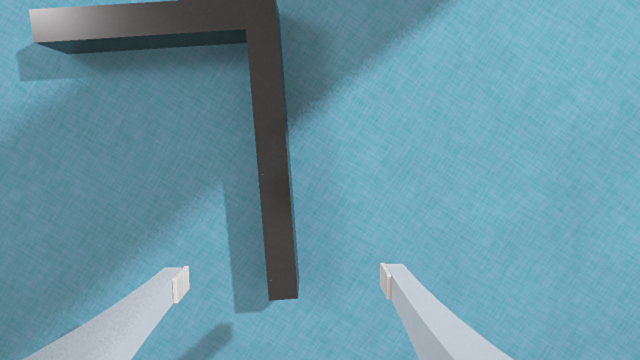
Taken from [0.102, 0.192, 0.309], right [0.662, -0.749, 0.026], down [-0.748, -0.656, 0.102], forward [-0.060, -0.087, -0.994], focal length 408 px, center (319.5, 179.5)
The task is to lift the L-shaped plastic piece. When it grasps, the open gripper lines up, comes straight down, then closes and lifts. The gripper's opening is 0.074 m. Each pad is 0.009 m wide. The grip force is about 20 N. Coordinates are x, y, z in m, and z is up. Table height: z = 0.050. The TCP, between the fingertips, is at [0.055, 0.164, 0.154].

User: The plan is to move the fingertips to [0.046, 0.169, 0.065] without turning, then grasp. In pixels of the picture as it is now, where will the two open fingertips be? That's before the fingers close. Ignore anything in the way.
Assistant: [216, 233] and [338, 232]

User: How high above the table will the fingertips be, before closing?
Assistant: 0.015 m

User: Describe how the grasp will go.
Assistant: It's held firmly, and lifts cleanly.
